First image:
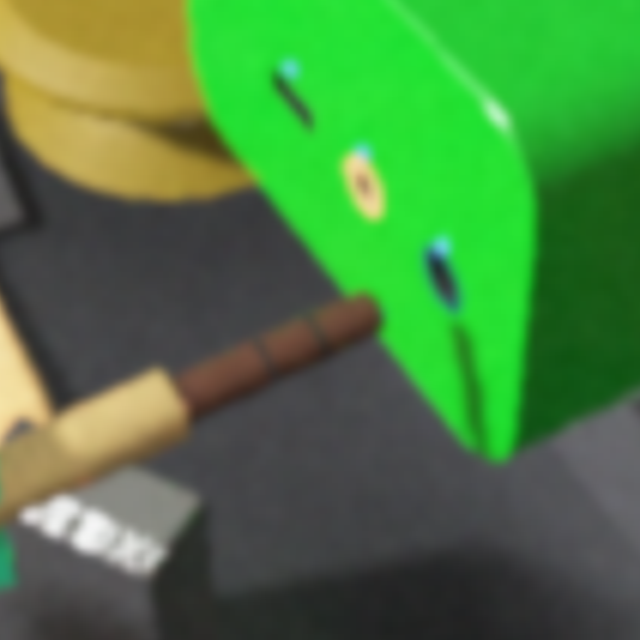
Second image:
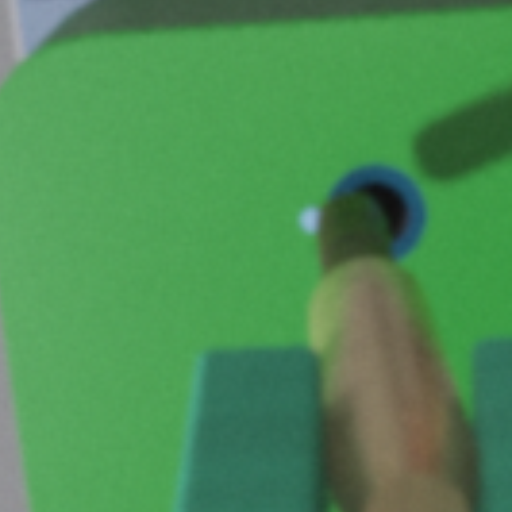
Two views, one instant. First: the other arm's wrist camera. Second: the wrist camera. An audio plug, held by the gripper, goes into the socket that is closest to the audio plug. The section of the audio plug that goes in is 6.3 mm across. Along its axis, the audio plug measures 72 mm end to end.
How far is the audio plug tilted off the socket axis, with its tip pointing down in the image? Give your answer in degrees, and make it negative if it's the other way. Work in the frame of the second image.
0
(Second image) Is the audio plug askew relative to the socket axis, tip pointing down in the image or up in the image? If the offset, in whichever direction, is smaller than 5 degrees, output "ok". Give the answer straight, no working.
ok
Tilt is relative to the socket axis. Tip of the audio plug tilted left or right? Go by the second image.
Left
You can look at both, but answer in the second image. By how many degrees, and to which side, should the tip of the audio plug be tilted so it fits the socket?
4° to the right
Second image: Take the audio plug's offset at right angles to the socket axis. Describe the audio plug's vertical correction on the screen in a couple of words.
Move it down
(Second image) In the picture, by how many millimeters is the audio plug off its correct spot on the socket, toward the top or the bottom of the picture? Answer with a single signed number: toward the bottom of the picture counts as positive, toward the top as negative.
-2 mm
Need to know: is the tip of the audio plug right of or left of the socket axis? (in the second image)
left
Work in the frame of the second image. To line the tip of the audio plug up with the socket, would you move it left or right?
right
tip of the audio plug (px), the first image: (378, 308)
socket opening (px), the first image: (442, 278)
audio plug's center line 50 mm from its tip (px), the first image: (29, 472)
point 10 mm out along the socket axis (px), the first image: (377, 306)
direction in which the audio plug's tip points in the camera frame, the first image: [0.88, -0.39, 0.27]
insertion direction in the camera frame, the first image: [0.88, -0.35, 0.31]
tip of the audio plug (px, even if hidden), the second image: (349, 224)
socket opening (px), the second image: (375, 215)
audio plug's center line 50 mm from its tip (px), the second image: (389, 402)
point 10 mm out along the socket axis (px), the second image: (375, 241)
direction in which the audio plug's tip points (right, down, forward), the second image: [-0.07, -0.41, 0.91]
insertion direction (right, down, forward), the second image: [0.00, -0.41, 0.91]
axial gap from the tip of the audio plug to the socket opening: 11 mm
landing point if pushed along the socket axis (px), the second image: (350, 195)
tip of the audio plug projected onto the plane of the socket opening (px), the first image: (451, 276)
